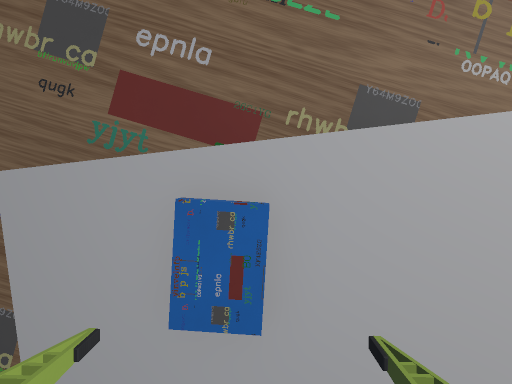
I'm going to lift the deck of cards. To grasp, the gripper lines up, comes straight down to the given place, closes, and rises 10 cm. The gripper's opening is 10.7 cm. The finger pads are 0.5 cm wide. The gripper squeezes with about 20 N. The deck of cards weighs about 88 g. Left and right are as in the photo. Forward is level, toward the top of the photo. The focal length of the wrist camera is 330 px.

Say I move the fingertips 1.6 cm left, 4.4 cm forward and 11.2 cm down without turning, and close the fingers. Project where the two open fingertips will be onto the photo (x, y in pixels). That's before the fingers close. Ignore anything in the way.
(152, 205) and (297, 208)

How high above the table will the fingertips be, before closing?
0.4 cm

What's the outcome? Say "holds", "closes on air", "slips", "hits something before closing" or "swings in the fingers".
holds

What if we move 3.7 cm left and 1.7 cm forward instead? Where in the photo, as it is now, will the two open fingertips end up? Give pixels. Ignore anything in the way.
(9, 292) and (276, 298)

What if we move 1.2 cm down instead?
(114, 321) and (359, 328)
